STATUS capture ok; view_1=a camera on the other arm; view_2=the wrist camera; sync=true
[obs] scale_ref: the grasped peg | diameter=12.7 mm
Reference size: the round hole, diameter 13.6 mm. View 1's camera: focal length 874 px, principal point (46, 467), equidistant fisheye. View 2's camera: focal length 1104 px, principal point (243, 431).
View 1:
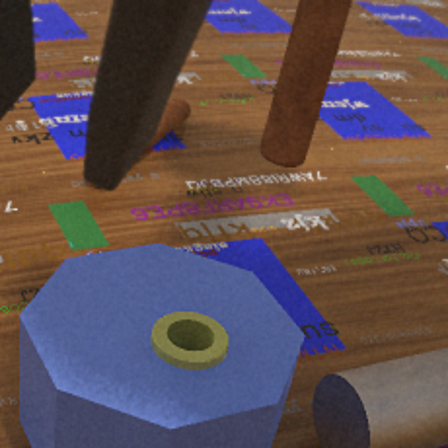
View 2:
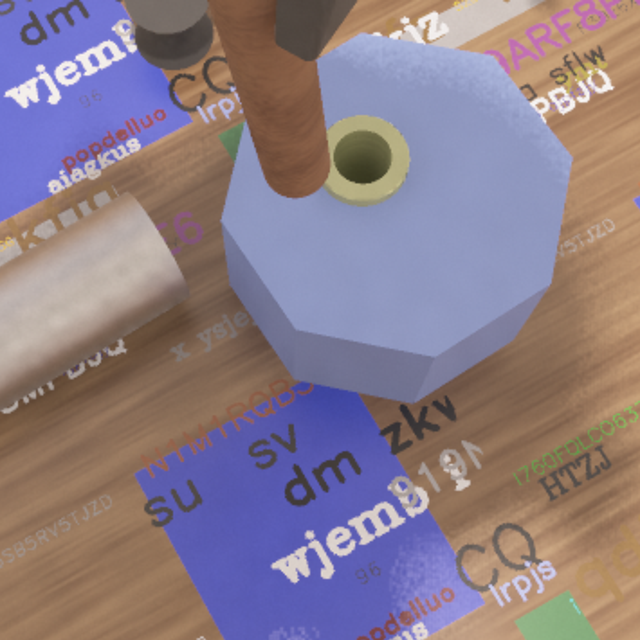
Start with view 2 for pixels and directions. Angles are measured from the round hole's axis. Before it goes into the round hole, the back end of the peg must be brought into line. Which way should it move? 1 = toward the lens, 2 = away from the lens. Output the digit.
2
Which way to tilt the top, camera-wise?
Away from the camera.
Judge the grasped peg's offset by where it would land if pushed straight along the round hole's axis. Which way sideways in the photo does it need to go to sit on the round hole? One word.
right
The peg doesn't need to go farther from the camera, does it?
Yes, it does.
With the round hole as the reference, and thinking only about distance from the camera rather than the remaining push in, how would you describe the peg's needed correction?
Further from the camera
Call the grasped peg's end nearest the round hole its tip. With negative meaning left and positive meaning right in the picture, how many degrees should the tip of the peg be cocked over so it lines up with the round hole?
-4°
